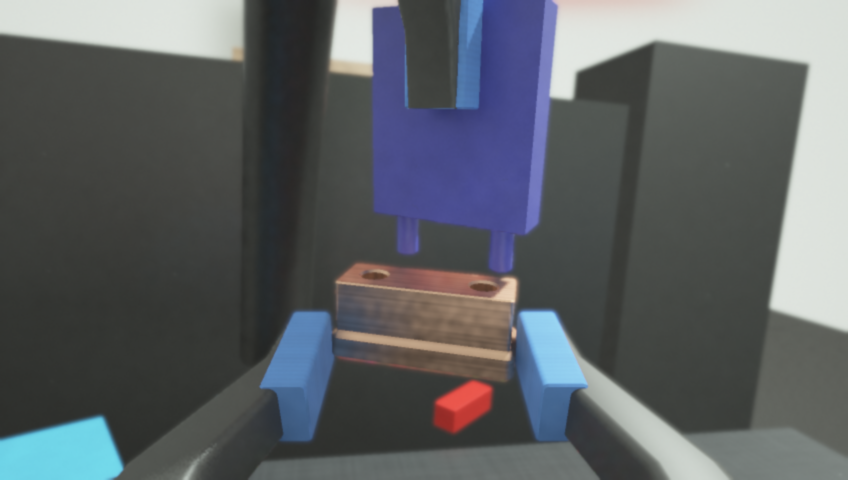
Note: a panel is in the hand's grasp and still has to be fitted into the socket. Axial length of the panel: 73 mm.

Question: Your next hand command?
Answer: Swing the panel's rear end 2.0° away from the camera, pivoting on its tip. Turn it 15.2° counterclockwise, as seen from its rear end. Move the panel 0.69 cm left and 1.51 cm towards the camera. Then slide it straight in.
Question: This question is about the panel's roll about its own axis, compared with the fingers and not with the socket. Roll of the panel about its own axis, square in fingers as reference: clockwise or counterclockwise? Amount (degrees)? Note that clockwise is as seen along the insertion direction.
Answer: 3.2° counterclockwise
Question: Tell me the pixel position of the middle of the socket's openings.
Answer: (427, 280)
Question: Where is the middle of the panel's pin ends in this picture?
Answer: (451, 260)
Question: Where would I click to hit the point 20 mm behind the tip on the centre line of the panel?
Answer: (454, 198)
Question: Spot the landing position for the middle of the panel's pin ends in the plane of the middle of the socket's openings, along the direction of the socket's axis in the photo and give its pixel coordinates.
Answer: (451, 264)
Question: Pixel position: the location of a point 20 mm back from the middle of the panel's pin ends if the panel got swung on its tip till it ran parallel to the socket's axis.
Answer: (454, 197)
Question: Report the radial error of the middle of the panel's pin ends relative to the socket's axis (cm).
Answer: 1.66
